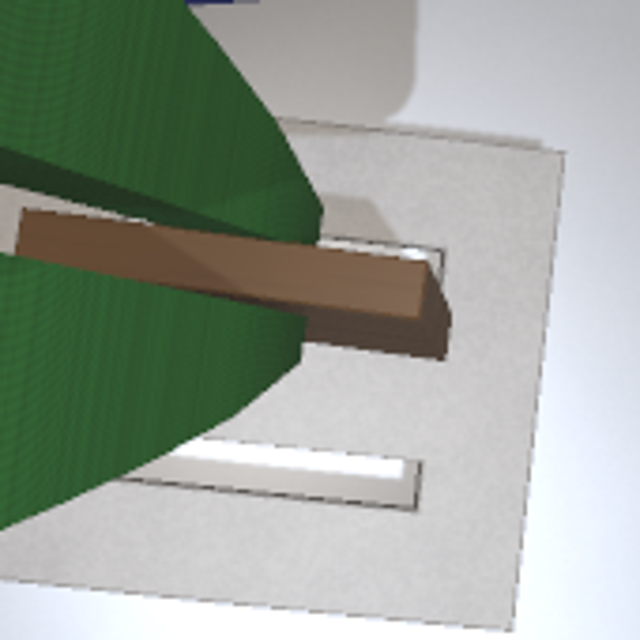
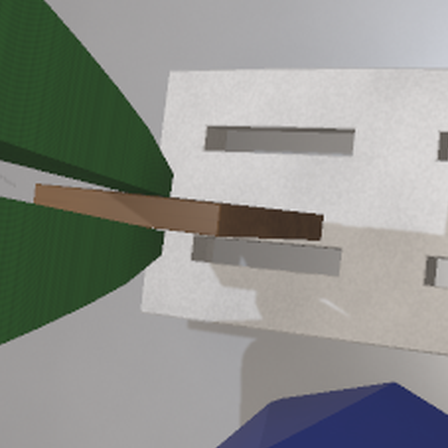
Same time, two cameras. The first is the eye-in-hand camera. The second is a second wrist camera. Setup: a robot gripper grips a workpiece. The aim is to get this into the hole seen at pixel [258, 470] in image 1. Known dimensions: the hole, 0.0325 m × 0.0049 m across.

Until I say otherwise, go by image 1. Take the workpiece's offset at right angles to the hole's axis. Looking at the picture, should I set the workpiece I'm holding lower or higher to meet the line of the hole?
lower
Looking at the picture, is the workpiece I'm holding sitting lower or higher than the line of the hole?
higher
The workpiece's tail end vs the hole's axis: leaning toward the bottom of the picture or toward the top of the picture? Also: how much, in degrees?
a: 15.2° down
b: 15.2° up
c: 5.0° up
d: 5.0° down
c
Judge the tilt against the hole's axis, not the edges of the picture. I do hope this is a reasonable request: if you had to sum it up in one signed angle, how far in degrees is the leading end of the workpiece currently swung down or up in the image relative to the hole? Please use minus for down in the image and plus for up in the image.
-5.0°
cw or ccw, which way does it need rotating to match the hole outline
ccw
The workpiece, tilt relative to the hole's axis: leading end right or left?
Right
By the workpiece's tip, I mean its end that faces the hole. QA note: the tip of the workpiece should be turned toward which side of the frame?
Left
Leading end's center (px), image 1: (284, 315)
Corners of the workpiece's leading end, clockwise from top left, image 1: (126, 270), (452, 314), (445, 361), (119, 316)
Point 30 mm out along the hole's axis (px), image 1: (257, 491)
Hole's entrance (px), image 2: (275, 140)
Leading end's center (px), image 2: (239, 217)
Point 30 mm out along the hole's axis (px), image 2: (180, 107)
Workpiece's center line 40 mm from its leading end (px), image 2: (122, 208)
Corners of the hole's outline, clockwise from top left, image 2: (206, 125), (354, 129), (351, 156), (203, 150)
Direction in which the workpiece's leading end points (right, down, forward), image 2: [0.40, -0.03, 0.92]
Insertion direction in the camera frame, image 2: [0.52, 0.06, 0.85]
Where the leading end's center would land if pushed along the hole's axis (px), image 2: (262, 222)
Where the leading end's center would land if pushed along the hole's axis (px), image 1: (283, 316)
